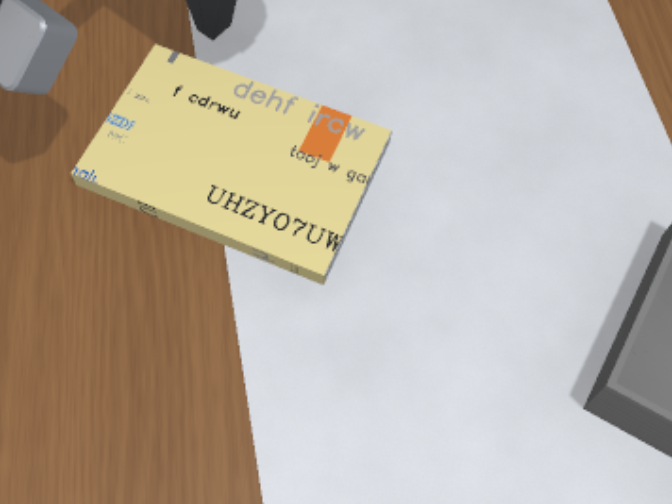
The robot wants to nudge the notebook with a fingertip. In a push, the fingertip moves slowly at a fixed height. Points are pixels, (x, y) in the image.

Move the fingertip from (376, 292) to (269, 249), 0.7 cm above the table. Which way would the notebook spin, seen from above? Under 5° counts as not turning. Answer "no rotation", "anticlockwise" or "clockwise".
clockwise

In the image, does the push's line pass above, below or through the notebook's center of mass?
Below it

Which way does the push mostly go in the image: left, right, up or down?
left
